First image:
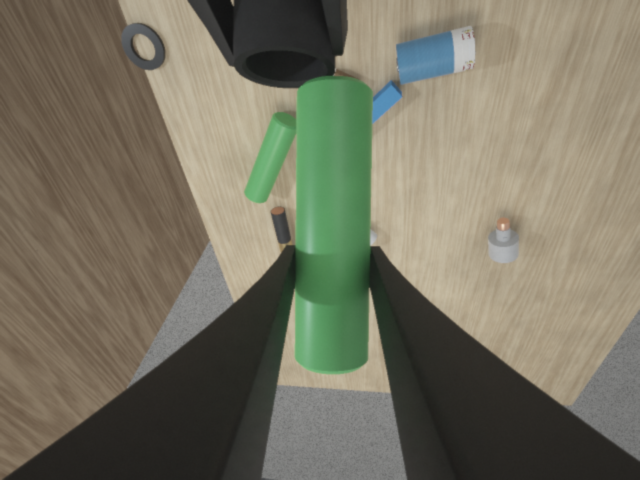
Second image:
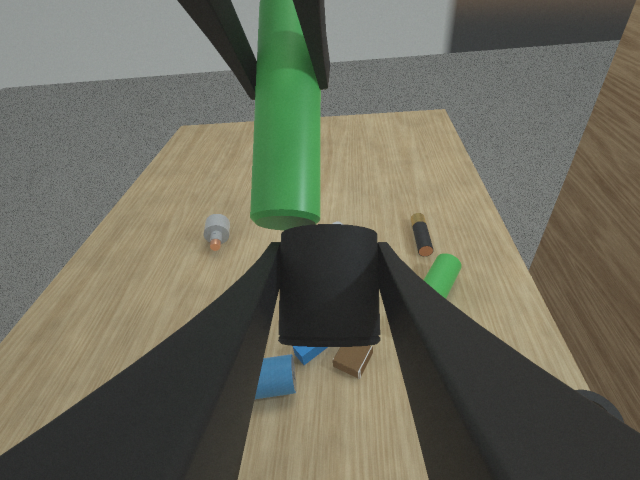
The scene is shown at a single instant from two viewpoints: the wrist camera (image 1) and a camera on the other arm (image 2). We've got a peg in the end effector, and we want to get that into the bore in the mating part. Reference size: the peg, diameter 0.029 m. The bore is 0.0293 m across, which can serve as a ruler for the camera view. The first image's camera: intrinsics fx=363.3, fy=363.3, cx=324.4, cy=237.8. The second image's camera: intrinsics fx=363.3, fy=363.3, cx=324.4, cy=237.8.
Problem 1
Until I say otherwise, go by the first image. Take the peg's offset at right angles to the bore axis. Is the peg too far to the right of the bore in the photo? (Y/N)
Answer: Y
